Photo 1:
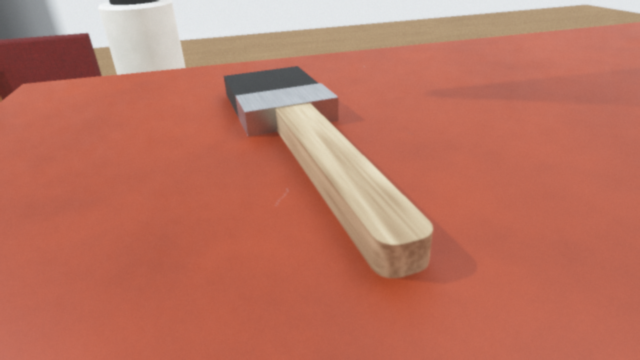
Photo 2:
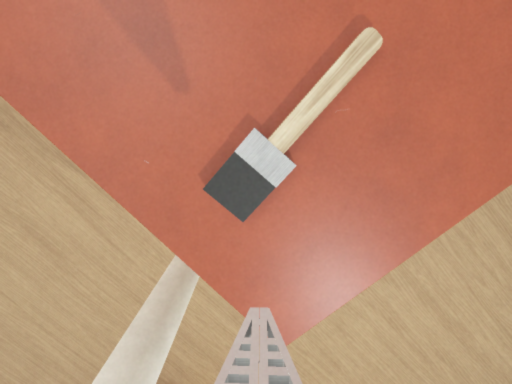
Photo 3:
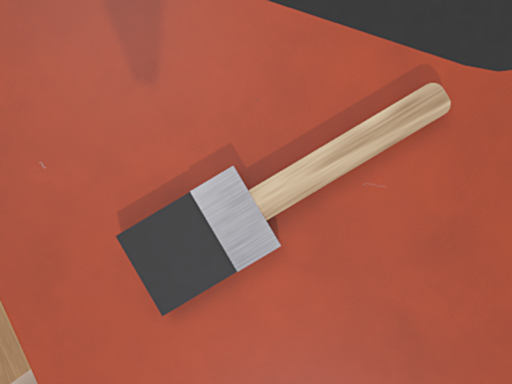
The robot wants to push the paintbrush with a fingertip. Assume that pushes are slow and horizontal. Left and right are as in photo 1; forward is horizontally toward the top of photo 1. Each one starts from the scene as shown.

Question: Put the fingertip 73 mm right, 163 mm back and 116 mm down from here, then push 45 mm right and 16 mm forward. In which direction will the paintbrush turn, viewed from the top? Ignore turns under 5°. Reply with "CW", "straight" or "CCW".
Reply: CCW

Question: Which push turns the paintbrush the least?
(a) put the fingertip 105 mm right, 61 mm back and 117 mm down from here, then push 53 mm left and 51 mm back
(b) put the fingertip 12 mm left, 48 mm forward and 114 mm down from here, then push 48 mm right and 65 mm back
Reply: (b)

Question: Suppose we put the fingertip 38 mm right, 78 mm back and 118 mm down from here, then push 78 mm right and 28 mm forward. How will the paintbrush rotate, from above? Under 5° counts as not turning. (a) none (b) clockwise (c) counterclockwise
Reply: c

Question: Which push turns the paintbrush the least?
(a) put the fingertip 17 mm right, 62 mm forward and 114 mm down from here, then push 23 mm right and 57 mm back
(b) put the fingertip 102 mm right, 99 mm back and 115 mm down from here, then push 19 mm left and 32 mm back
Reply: (a)

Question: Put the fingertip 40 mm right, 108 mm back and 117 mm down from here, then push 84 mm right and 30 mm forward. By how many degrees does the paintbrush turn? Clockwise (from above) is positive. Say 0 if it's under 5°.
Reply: -37

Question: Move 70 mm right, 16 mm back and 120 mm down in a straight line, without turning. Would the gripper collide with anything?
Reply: Yes

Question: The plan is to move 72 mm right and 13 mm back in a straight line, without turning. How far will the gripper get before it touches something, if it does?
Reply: All the way

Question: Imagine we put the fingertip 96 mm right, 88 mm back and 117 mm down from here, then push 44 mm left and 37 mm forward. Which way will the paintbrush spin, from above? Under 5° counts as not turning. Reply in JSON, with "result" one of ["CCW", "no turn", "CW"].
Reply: {"result": "CW"}

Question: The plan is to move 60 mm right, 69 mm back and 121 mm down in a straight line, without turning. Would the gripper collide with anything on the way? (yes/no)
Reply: yes

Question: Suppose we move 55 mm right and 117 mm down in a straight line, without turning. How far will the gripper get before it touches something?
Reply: About 123 mm

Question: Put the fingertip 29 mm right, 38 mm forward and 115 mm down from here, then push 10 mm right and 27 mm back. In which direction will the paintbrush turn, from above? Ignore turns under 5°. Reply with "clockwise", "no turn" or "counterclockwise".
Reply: no turn

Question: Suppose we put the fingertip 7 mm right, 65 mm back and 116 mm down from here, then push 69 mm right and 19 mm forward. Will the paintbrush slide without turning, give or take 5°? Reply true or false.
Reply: true

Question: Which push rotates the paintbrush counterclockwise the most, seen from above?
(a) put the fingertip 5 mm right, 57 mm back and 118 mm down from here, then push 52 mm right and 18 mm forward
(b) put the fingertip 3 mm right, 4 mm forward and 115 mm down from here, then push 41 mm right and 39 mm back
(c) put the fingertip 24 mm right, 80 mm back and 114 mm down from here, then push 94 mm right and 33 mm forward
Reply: (c)

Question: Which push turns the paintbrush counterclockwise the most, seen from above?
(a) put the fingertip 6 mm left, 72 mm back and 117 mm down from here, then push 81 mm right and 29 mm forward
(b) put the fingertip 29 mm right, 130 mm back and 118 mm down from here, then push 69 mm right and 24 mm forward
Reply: (b)
